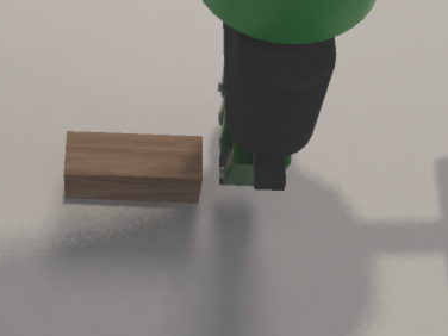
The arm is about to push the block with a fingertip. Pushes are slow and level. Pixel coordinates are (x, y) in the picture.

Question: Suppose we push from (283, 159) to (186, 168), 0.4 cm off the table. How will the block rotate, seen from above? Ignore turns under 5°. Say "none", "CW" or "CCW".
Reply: none
